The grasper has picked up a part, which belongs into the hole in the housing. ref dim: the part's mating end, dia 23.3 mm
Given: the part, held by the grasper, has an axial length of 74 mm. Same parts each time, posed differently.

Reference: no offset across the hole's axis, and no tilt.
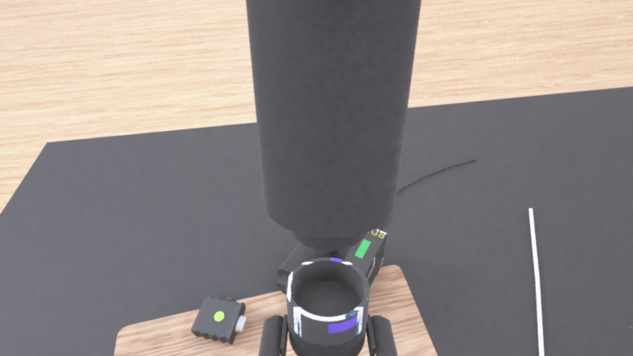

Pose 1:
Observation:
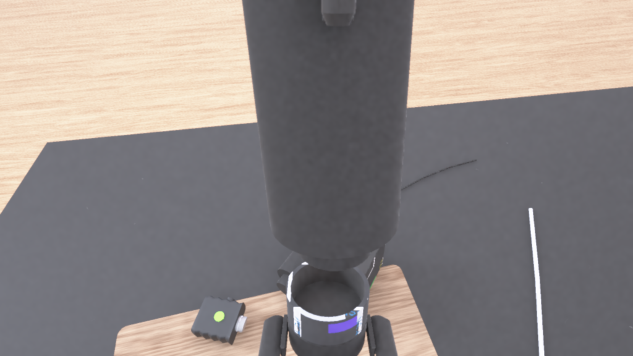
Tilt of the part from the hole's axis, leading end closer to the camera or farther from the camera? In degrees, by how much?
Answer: Closer, 2.4°
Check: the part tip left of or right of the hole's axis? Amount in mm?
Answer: Right, 1.9 mm
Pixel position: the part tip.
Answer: [334, 245]
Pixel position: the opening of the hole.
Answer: [327, 286]
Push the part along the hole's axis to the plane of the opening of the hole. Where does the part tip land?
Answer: [333, 289]
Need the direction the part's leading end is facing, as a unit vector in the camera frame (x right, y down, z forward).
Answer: [0.04, 0.89, 0.45]
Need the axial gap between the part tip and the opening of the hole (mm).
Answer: 18.2 mm

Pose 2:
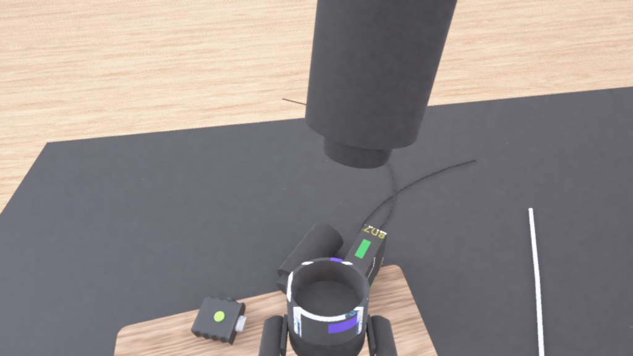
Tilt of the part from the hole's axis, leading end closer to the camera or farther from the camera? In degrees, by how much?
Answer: Farther, 0.3°
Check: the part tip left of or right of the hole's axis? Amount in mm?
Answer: Right, 7.5 mm
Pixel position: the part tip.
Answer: [355, 152]
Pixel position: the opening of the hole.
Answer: [327, 286]
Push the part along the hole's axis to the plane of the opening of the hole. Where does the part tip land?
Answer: [350, 240]
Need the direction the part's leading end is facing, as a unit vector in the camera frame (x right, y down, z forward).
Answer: [-0.12, 0.86, 0.50]
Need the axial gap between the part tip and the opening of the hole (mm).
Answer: 37.4 mm

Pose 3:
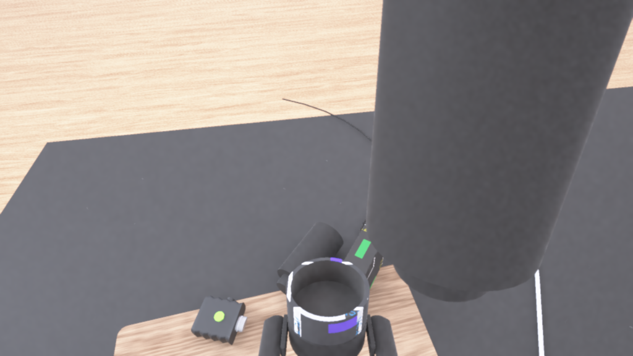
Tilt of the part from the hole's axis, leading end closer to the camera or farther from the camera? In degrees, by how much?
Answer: Closer, 2.2°
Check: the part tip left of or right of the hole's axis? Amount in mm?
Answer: Right, 29.8 mm
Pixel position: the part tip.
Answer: [440, 266]
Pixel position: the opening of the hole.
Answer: [327, 286]
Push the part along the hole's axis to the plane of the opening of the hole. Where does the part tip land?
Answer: [422, 344]
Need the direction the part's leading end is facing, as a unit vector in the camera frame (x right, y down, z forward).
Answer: [0.00, 0.89, 0.46]
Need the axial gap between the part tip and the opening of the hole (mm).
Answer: 29.0 mm

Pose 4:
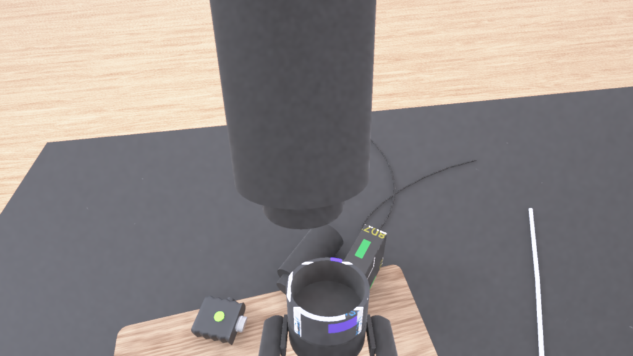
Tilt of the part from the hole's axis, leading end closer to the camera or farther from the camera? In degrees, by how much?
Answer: Closer, 4.3°
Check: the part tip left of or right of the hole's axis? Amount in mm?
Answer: Left, 7.3 mm
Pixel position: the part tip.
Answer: [303, 208]
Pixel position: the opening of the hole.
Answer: [327, 286]
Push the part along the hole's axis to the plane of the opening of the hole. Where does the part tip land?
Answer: [305, 285]
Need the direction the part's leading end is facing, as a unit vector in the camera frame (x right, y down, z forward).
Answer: [0.02, 0.90, 0.43]
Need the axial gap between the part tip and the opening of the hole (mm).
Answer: 30.7 mm

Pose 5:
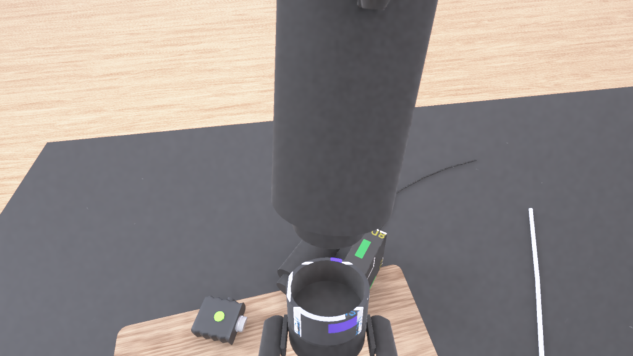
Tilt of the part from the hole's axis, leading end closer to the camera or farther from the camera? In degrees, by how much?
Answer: Closer, 1.7°
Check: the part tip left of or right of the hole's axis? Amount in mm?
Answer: Left, 0.1 mm
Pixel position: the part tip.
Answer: [328, 226]
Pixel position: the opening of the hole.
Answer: [327, 286]
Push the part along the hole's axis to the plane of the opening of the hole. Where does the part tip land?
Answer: [327, 273]
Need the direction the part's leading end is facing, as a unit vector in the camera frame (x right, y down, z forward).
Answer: [-0.08, 0.88, 0.47]
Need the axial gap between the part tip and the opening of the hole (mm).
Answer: 19.9 mm

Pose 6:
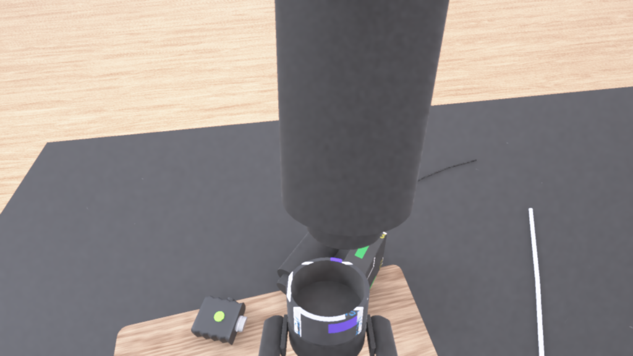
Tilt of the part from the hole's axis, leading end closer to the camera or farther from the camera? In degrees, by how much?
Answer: Closer, 0.8°
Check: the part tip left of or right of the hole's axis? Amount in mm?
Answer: Right, 4.6 mm
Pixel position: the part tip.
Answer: [344, 225]
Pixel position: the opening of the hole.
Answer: [327, 286]
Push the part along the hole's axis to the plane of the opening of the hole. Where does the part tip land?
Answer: [341, 285]
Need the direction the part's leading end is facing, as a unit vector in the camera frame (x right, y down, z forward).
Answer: [-0.02, 0.88, 0.48]
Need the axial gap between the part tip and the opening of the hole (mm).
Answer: 24.8 mm

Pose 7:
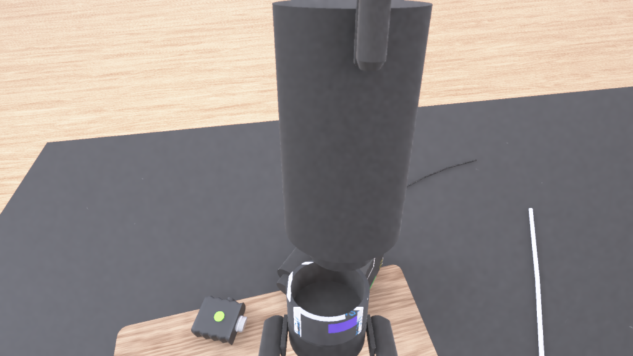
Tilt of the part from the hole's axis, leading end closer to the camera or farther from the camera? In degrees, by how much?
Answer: 0.0°
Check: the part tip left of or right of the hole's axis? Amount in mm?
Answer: Right, 4.0 mm
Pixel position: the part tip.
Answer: [341, 247]
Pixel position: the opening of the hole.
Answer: [327, 286]
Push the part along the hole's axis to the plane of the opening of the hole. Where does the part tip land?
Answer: [340, 269]
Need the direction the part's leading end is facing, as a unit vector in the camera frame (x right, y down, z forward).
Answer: [0.00, 0.87, 0.49]
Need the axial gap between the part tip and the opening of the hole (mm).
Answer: 9.8 mm
